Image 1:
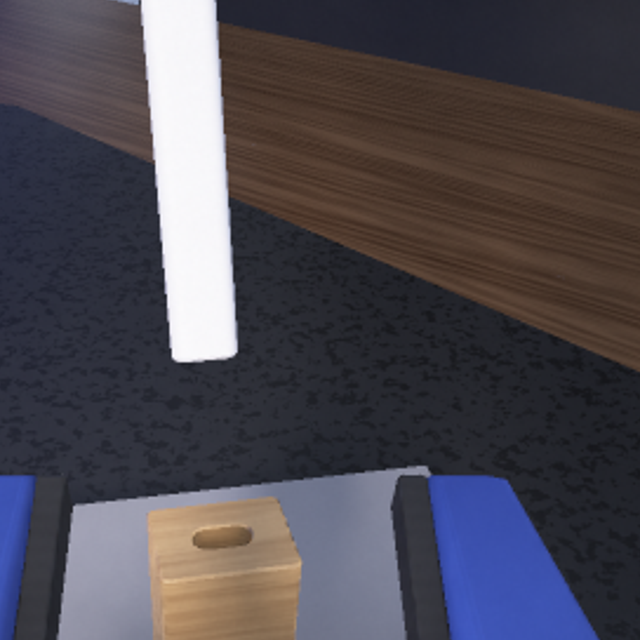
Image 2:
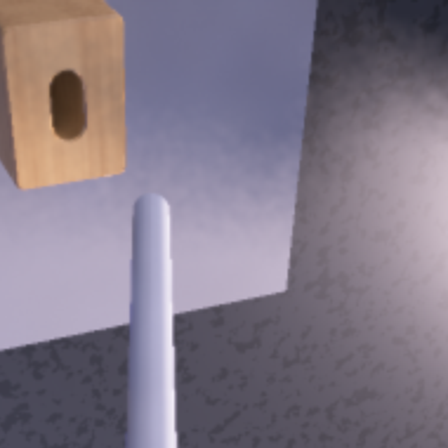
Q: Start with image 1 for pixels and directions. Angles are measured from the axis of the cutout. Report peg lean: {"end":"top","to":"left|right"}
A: {"end":"top","to":"left"}
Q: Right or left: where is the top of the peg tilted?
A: left
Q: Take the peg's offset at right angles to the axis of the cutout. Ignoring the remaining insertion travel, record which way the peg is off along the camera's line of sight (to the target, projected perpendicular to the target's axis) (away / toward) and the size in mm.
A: Toward, 0.6 mm
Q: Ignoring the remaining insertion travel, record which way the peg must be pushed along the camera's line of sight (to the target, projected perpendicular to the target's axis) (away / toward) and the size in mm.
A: Away, 0.6 mm
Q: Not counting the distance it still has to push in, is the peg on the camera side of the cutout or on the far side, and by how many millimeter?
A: On the camera side, 0.6 mm.
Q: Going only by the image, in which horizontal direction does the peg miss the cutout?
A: Leftward
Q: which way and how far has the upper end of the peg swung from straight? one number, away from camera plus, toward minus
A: +20°
